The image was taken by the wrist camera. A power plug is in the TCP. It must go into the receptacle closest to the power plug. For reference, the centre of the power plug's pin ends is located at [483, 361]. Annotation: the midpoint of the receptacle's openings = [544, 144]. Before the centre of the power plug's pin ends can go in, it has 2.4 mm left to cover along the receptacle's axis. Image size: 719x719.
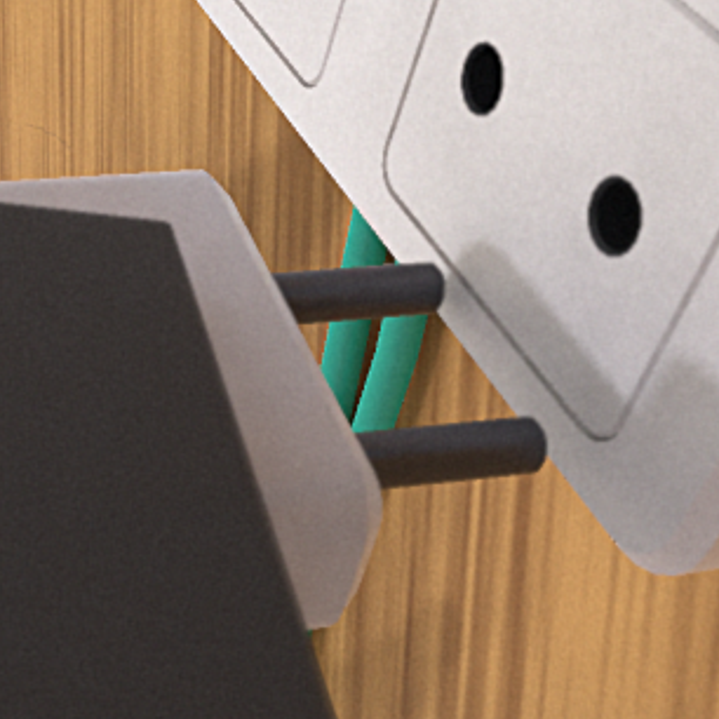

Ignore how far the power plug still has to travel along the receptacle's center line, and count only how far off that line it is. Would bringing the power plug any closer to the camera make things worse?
No
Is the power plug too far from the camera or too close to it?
Too far from the camera, by 6 mm.
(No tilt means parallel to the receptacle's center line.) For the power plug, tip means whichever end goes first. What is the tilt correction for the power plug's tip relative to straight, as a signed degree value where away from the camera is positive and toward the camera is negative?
+6°
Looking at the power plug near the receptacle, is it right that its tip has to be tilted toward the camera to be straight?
No
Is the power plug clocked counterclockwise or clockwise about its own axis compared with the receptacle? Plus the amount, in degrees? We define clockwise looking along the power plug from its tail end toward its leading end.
clockwise, 1°
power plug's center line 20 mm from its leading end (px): [245, 382]
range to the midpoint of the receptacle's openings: 12.5 cm
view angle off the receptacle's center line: 53°
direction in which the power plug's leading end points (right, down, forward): [0.98, -0.09, 0.20]
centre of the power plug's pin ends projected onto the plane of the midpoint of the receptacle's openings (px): [508, 358]
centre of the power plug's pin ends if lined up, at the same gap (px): [517, 145]
